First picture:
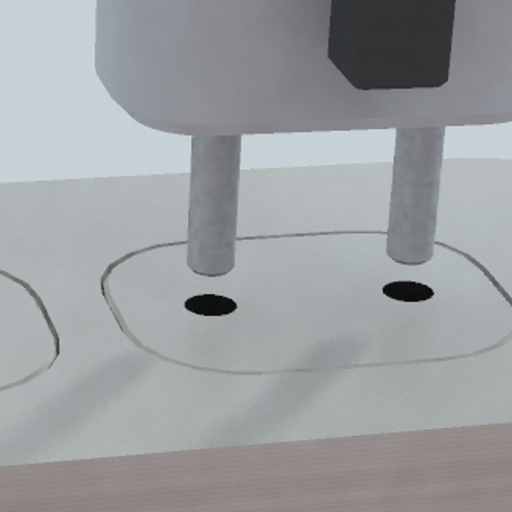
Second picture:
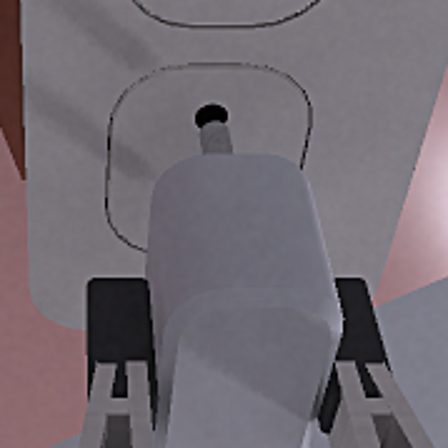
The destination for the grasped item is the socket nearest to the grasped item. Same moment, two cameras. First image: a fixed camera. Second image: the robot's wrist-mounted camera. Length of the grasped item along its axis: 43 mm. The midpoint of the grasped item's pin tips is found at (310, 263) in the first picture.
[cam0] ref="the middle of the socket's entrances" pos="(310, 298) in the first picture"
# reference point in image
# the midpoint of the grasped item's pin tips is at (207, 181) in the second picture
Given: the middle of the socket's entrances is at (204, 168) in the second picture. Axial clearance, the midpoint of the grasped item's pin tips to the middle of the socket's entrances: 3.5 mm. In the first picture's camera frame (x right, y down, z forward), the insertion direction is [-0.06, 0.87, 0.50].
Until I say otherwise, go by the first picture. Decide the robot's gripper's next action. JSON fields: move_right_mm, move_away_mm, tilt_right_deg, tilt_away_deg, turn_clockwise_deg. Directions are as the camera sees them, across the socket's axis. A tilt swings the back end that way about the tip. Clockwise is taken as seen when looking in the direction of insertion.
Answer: {"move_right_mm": 0.1, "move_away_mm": 0.0, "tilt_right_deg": -1, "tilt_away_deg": 0, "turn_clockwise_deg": 0}
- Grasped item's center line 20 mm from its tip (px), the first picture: (325, 52)
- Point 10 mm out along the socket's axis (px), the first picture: (316, 196)
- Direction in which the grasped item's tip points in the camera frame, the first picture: [-0.07, 0.87, 0.50]
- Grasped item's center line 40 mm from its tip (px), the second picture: (238, 392)
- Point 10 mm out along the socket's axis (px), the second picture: (211, 211)
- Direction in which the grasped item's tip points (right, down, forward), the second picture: [0.00, -0.72, 0.69]
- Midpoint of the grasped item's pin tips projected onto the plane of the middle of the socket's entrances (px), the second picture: (204, 167)
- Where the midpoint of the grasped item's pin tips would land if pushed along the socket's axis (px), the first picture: (308, 298)
